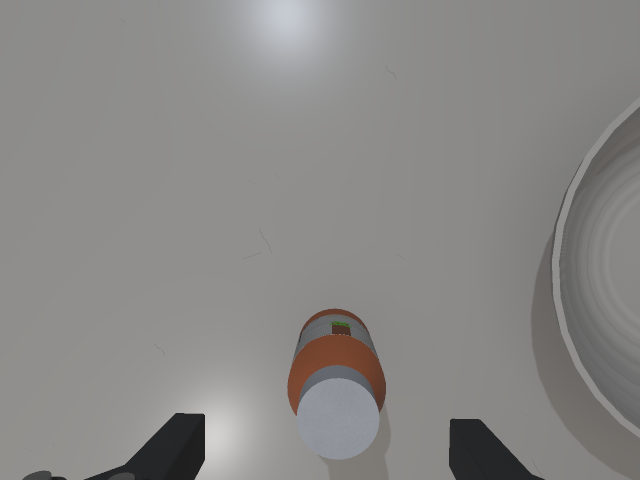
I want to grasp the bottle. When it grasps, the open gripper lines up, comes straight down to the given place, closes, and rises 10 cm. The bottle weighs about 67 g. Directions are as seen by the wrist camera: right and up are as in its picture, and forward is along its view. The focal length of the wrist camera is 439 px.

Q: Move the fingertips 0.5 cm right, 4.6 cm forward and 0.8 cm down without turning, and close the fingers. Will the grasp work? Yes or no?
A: Yes
